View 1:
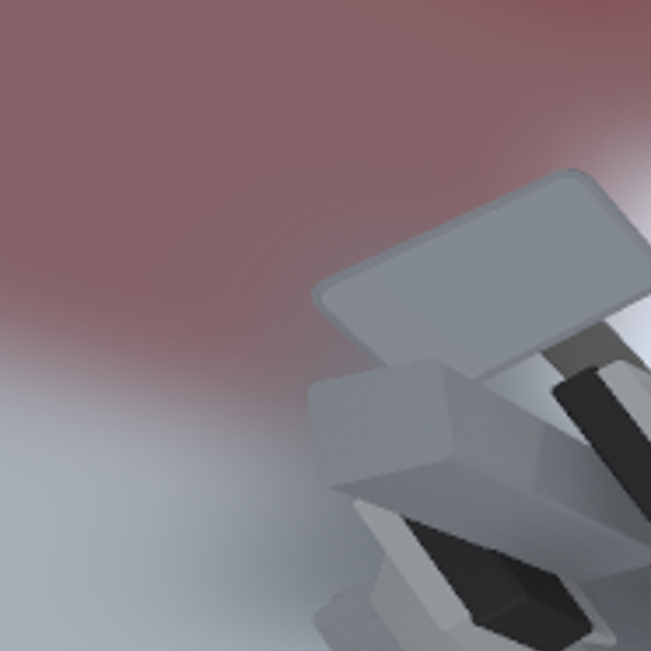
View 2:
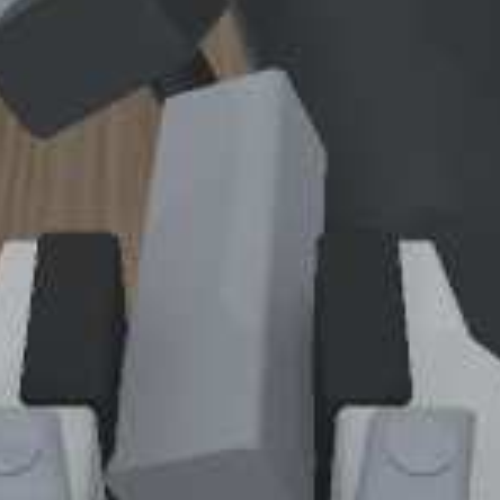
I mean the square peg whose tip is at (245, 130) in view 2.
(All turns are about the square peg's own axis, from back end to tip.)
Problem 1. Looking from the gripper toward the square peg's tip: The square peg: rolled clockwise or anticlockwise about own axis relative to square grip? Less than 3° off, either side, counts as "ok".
Anticlockwise
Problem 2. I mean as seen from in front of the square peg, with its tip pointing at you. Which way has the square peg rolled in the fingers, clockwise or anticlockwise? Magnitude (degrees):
22.5° clockwise
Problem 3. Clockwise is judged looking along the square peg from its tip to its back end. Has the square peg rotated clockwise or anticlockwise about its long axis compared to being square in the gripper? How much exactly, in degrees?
22.5° clockwise
